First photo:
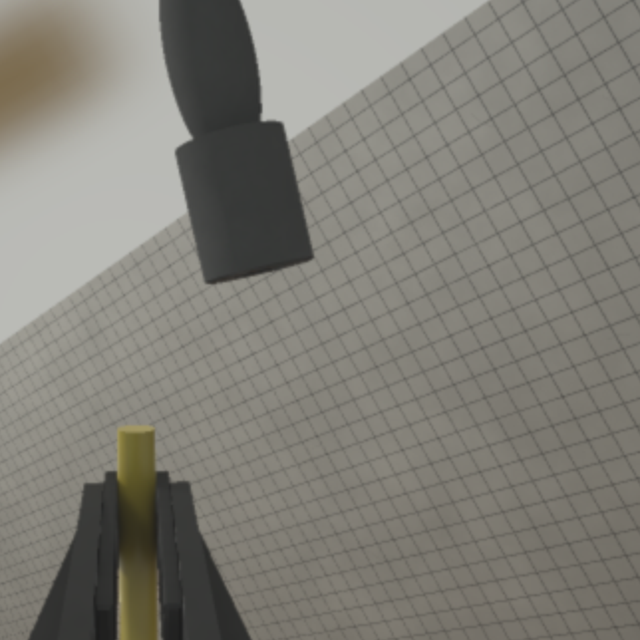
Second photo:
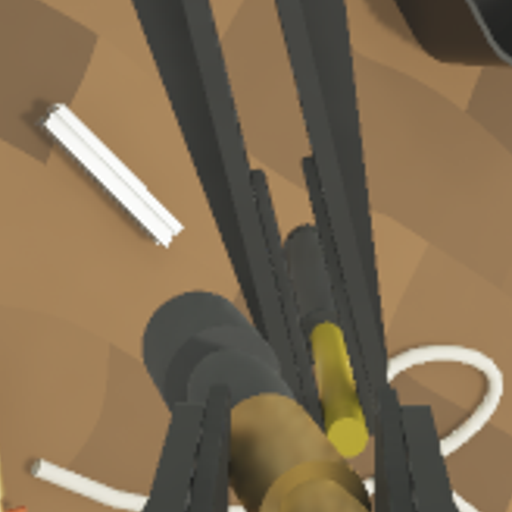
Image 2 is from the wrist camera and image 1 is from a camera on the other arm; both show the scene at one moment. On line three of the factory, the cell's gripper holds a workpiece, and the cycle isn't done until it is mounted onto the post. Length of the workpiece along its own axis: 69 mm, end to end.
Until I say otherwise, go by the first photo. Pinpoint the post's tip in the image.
[136, 428]
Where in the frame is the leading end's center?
[259, 272]
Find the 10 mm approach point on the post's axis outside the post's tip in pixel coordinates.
[135, 362]
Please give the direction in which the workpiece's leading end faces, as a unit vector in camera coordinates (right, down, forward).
[0.22, 0.97, -0.01]
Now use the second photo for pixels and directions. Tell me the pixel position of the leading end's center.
[195, 343]
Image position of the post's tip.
[347, 437]
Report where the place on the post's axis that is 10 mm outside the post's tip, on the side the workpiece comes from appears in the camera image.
[352, 459]
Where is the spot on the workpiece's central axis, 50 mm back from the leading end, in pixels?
[297, 489]
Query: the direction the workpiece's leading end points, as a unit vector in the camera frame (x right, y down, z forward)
[-0.26, -0.18, 0.95]
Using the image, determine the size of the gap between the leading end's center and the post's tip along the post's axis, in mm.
23.7 mm
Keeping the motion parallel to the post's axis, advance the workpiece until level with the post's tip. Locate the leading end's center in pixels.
[202, 305]
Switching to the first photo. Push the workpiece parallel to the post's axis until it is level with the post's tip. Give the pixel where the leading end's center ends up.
[259, 462]
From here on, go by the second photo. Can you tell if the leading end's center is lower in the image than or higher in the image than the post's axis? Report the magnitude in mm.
Higher, 19.2 mm
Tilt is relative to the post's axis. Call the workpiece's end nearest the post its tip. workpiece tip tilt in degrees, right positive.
-13
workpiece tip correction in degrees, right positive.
13
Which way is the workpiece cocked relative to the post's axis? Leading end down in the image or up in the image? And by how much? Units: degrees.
Up, 3°
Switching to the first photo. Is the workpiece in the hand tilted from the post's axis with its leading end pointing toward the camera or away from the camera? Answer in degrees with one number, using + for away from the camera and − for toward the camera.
-5
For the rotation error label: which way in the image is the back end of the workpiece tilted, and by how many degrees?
Left, 12°
